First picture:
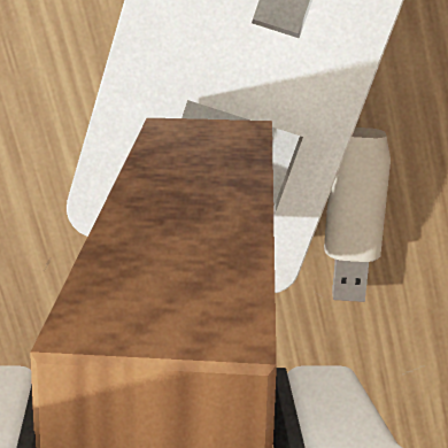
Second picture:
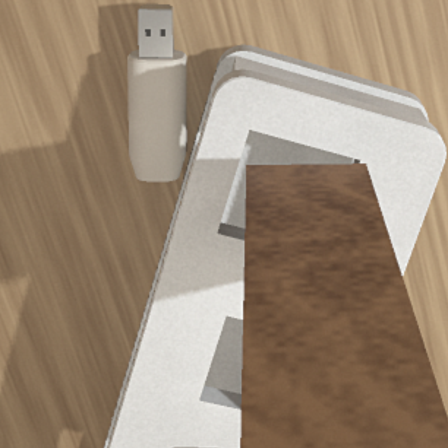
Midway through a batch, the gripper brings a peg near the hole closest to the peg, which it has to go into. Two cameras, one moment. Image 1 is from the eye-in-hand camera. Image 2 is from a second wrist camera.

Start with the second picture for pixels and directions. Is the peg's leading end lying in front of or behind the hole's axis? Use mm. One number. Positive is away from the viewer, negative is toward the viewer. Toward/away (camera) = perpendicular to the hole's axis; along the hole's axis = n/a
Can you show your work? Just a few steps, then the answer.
The second picture: leading end at (305, 218), hole at (288, 197)
The first picture: leading end at (208, 177), hole at (226, 173)
Let g be the gap along the axis, d the offset away from the second picture's camera, and s the offset to the right in the second picture
s ≈ 3.4 mm
In the second picture it looks 5.1 mm out along the axis: 0.38 g + 0.93 d - 0.02 s = 5.1
In the first picture it looks 1.5 mm out along the axis: 0.3 g - 0.93 d + 0.2 s = 1.5
Solving: g = 8.8 mm, d = 2.0 mm
=> 2.0
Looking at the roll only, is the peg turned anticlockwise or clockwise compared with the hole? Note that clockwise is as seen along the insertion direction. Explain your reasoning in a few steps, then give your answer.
Across its leading end, its midline runs from (250, 219) to (360, 217)
Matched to the hole, that would run from (253, 204) to (357, 231)
So it's rolled about 17° anticlockwise
=> Anticlockwise
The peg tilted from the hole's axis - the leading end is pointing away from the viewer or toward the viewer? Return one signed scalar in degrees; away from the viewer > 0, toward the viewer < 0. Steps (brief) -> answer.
Leading end at (305, 218)
50 mm back along its center line: (320, 331)
If it were straight, that would be at (320, 331)
The difference has a component of 0.0 px away from the viewer
At about 5.03 px/mm, that's 0.0 / 5.03 = 0.0 mm
Its tail end leans asin(0.0 / 50) = 0° that way
=> 0
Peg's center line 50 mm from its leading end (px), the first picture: (190, 268)
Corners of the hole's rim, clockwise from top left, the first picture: (187, 99), (303, 137), (264, 244), (152, 208)
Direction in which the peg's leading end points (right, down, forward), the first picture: [0.11, -0.31, 0.95]
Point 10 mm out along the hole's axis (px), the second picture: (290, 214)
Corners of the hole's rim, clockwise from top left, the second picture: (249, 129), (360, 160), (325, 261), (217, 233)
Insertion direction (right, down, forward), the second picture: [-0.10, -0.29, 0.95]
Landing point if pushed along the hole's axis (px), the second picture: (304, 203)
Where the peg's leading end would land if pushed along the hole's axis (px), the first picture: (210, 166)
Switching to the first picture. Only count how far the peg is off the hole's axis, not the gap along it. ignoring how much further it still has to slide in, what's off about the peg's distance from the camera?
it's too close
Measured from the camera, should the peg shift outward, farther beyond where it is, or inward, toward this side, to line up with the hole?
Outward
